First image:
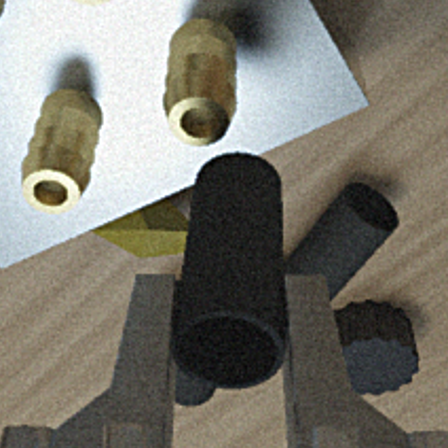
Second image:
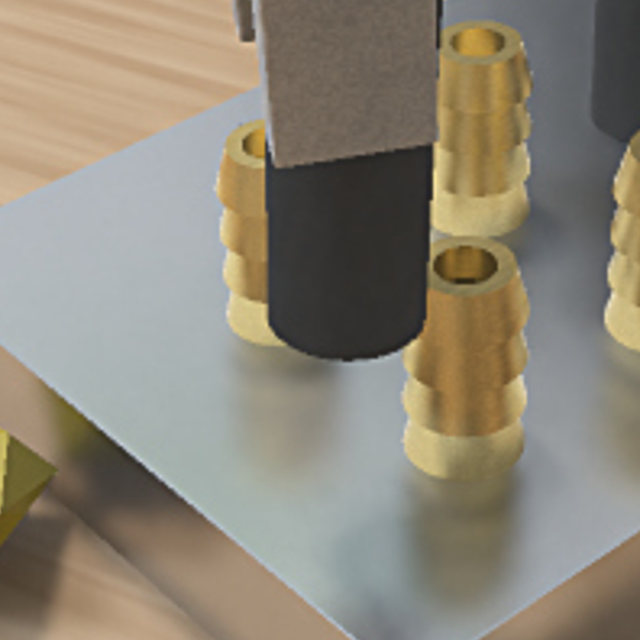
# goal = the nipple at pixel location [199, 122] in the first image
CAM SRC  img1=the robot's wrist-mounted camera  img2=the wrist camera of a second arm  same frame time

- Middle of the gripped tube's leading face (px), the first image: [237, 186]
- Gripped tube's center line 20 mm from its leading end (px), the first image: [234, 249]
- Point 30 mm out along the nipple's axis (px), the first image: [194, 225]
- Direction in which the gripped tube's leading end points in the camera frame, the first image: [0.08, -0.54, 0.84]
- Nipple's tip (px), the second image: [465, 265]
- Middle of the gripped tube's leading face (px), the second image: [346, 316]
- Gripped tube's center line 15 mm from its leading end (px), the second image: [348, 209]
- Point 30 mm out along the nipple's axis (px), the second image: [467, 54]
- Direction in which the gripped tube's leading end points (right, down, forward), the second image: [0.00, 0.80, 0.60]
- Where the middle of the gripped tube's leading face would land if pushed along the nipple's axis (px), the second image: [346, 322]
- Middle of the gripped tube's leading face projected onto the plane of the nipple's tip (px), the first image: [237, 183]

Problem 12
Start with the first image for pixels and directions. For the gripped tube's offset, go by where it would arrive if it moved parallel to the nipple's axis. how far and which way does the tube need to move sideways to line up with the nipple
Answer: 8 mm left

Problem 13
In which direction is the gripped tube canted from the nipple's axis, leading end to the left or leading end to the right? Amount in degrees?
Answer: 3° right

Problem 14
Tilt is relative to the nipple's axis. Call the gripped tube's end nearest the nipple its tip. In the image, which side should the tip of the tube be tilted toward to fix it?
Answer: Left

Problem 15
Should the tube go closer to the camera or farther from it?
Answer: Closer

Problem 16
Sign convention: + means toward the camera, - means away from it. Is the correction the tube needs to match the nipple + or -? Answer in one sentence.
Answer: The correction is +.

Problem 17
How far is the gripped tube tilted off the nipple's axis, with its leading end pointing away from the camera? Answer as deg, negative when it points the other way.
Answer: 4

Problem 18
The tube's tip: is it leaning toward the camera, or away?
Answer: away

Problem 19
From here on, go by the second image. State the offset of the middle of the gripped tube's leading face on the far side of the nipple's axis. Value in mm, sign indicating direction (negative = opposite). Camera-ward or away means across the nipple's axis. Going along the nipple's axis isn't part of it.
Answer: -11

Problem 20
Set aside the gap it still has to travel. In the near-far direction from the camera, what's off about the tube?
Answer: It's too near the camera.
